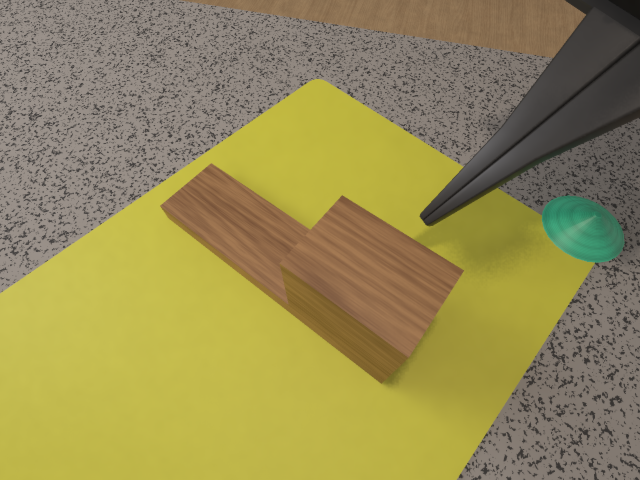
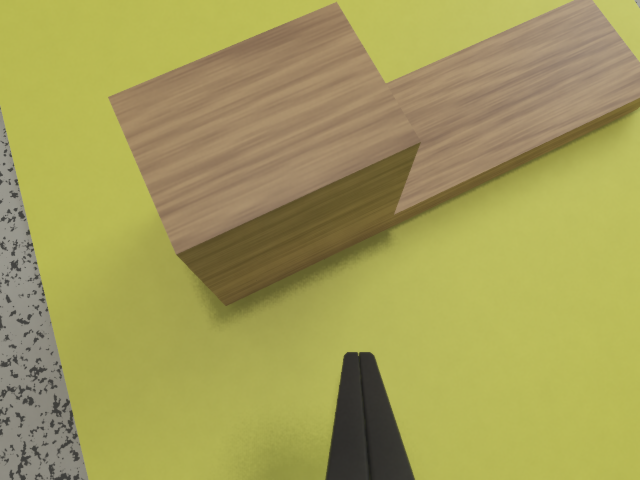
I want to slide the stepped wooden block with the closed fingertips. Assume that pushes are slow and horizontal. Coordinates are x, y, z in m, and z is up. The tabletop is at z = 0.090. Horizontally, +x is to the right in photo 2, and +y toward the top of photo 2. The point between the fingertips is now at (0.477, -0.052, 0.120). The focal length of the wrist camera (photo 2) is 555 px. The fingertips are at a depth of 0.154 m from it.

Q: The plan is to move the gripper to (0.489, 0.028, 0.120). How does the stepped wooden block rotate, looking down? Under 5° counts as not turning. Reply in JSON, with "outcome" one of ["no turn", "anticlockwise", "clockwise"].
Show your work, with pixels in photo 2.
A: The push goes from (358, 358) to (390, 103).
In photo 2, it goes mostly up.
The center of mass is at (340, 154). Projected to the push's height, it's at (341, 148).
The push's line passes right of the center of mass.
Pushing up, right of the center of mass, turns it counterclockwise.
Answer: {"outcome": "anticlockwise"}
